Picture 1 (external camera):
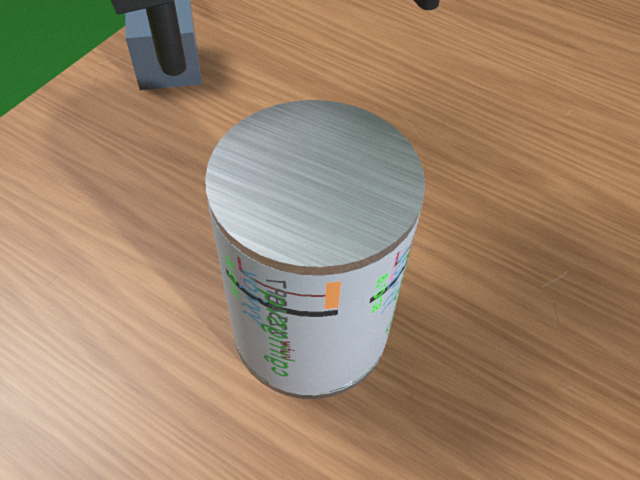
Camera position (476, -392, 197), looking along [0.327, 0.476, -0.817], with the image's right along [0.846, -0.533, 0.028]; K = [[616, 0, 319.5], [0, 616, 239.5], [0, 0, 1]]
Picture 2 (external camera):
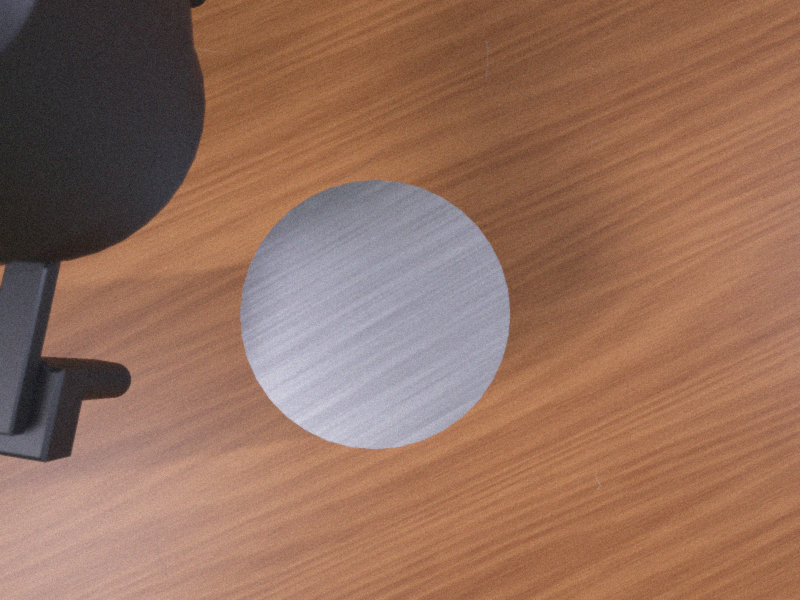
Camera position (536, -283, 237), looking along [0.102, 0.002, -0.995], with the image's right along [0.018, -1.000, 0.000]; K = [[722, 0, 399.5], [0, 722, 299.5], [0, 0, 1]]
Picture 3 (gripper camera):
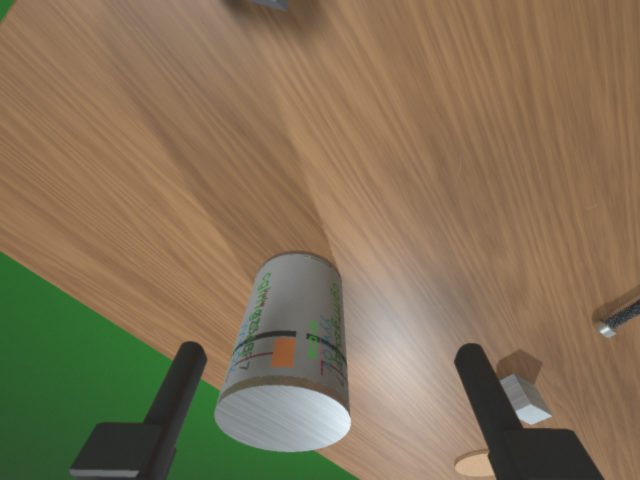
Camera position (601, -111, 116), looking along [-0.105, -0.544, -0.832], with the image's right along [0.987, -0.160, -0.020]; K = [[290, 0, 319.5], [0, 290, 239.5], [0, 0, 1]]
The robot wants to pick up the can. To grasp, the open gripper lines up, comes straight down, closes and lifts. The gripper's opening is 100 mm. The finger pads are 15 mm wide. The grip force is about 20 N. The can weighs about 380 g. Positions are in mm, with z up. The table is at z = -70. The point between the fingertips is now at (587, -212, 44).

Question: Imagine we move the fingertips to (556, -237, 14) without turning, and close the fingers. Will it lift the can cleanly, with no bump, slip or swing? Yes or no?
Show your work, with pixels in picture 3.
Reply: Open fingertips: (189, 335) and (371, 336)
Their height above the table: 84 mm
Way in: clear.
The fingers overlap it by 26 mm from their tips.
They meet a corner or a slope.
That's too steep for friction to hold.
Answer: No
